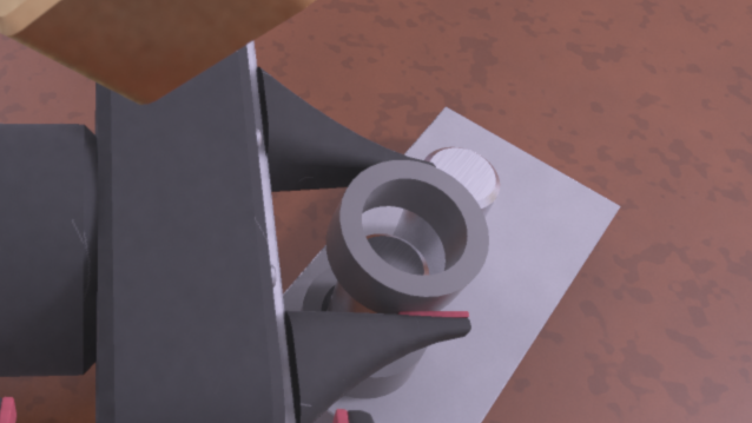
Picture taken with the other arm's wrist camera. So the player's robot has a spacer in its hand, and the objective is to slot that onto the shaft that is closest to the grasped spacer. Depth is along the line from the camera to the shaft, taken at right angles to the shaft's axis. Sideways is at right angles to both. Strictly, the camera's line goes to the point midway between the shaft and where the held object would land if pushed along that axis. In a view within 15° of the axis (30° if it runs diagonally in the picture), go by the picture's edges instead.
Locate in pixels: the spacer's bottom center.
(395, 251)

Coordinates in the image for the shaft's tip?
(388, 266)

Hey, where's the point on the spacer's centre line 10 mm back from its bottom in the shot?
(408, 234)

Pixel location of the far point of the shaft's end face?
(399, 239)

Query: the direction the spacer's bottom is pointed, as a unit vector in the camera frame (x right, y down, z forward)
[-0.09, 0.50, 0.86]

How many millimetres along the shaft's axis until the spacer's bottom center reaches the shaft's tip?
4.3 mm

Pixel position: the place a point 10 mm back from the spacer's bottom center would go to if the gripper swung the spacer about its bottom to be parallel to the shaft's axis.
(404, 230)

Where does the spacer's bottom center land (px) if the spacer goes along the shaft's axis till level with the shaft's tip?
(391, 260)

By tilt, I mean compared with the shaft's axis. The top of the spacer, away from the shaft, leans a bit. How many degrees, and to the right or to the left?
6° to the right

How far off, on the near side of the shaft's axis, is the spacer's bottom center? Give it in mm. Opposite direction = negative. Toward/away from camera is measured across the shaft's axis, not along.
-2.1

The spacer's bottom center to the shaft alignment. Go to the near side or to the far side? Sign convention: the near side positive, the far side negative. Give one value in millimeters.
+2.1

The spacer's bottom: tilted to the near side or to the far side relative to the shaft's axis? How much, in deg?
5° to the far side
